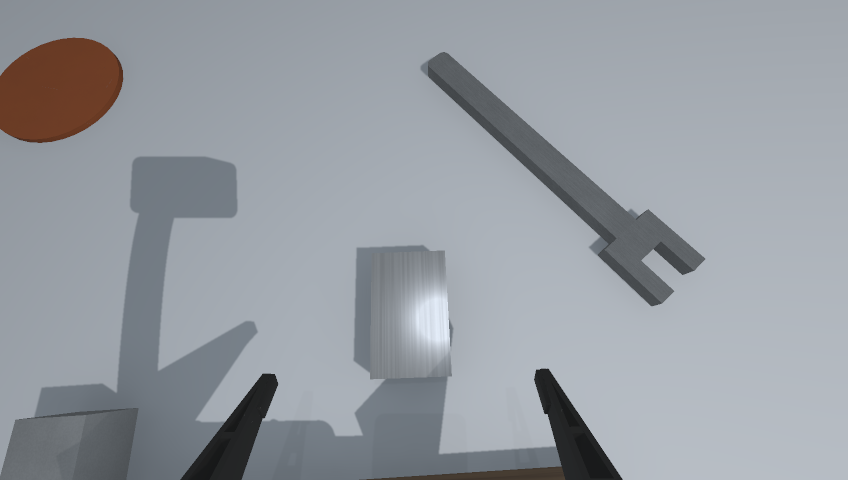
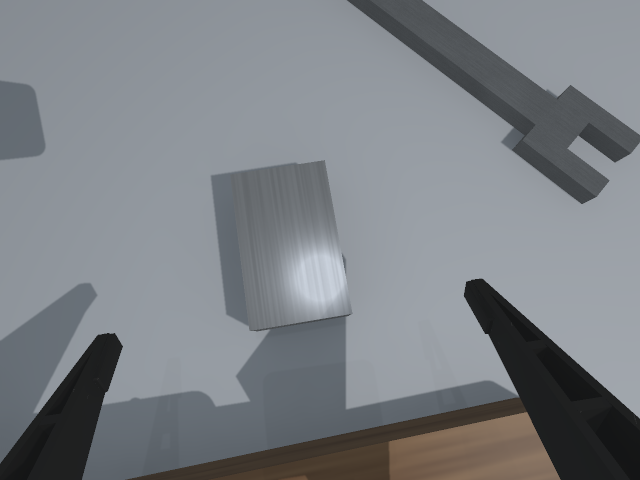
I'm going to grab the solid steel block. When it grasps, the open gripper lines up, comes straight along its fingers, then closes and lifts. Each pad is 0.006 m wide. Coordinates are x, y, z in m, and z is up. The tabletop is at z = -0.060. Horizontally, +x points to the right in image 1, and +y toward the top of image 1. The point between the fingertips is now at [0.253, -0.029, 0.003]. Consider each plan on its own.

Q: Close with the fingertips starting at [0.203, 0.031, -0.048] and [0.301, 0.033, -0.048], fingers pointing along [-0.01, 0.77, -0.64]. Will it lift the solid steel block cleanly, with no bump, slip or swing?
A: Yes

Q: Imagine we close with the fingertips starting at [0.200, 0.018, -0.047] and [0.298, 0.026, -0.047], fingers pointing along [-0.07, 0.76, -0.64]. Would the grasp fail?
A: No

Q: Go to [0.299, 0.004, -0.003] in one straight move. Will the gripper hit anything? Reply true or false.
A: false
